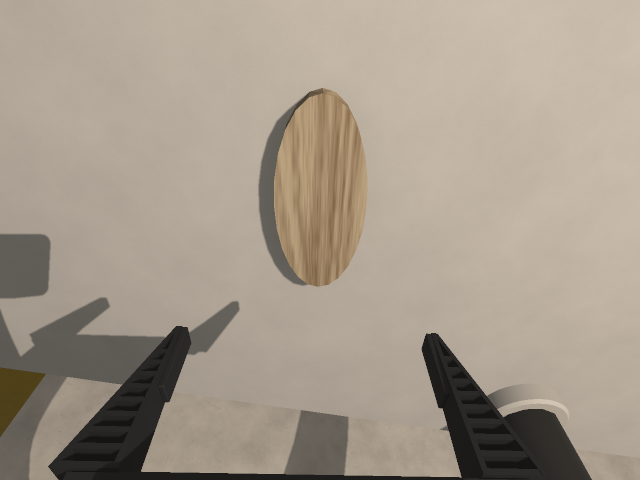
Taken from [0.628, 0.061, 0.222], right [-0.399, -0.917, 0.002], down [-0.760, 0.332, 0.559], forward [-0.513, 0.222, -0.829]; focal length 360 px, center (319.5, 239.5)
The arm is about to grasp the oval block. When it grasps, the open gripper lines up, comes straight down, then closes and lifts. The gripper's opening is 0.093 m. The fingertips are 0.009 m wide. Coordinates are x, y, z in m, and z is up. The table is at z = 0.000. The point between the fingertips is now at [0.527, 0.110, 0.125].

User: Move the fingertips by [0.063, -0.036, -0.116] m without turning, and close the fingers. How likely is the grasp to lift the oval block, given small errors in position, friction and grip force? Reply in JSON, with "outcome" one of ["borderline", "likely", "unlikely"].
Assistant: {"outcome": "unlikely"}
